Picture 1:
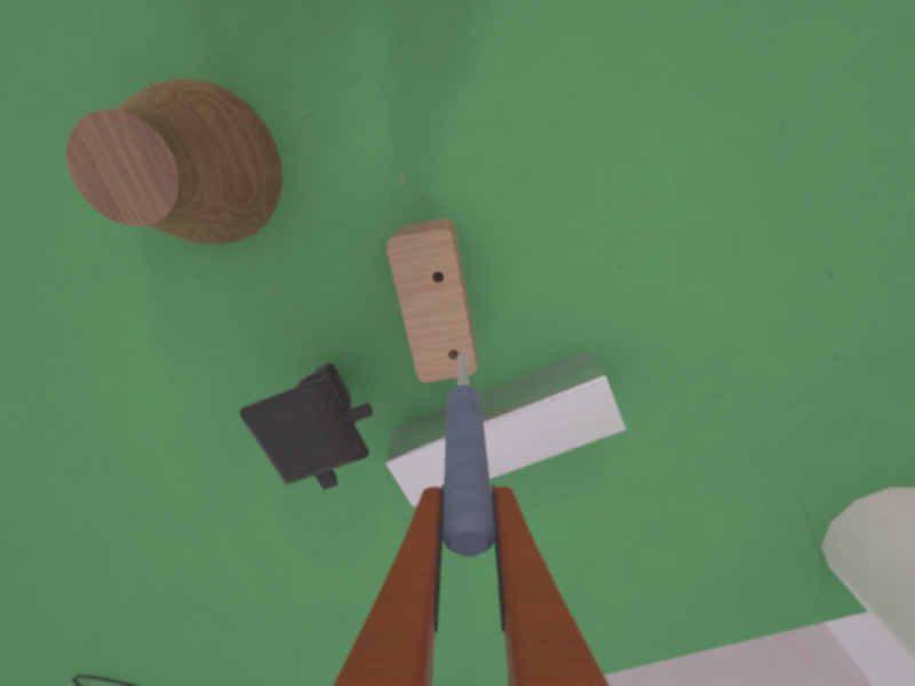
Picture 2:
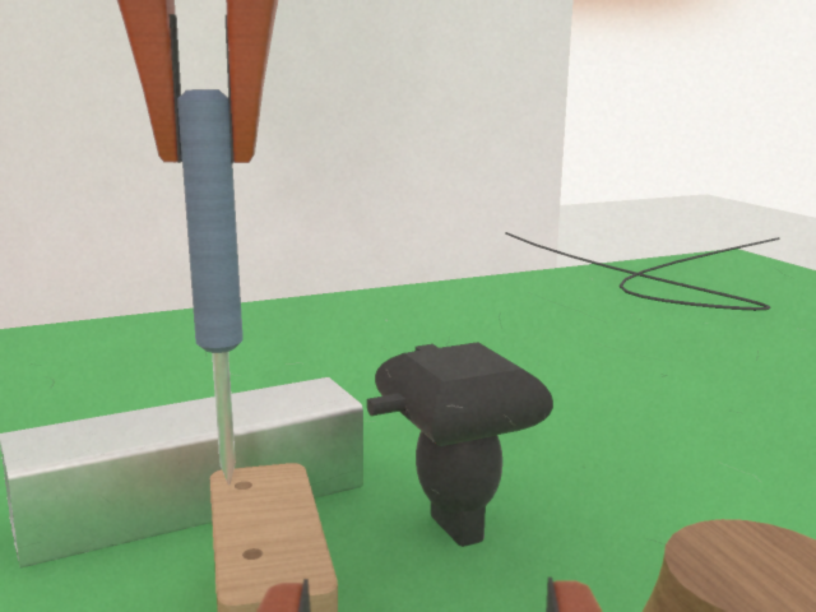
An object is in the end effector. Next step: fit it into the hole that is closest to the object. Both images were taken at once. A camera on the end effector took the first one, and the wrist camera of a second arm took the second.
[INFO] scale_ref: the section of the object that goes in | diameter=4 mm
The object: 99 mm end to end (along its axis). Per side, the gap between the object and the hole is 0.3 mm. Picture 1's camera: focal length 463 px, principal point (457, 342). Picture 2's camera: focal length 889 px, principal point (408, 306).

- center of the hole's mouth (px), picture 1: (453, 354)
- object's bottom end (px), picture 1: (461, 351)
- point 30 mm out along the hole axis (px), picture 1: (452, 389)
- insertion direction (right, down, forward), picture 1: [0.01, -0.38, 0.93]
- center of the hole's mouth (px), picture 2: (243, 485)
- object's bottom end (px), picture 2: (229, 484)
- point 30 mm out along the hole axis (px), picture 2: (238, 378)
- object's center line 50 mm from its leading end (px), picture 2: (216, 298)
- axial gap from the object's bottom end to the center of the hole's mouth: 1.5 mm
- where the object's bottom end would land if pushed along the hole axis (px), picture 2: (229, 489)
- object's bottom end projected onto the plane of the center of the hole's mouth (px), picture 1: (461, 349)

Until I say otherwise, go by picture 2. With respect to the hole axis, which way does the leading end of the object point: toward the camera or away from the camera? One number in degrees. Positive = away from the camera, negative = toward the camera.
-1

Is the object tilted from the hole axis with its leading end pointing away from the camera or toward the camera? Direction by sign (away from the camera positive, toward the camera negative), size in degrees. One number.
-1

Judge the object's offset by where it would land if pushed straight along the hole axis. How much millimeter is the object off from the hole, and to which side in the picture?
3.6 mm to the left

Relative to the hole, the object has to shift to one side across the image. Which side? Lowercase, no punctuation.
right

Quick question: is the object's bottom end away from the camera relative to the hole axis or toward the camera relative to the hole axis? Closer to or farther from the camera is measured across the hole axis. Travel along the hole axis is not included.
toward

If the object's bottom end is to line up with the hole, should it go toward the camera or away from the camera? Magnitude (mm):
away, 1.7 mm

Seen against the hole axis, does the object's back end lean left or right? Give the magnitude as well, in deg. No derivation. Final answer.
left, 1°

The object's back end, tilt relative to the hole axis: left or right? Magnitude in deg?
left, 1°

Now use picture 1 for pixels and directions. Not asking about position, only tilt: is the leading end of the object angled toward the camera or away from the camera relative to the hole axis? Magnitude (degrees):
toward, 1°
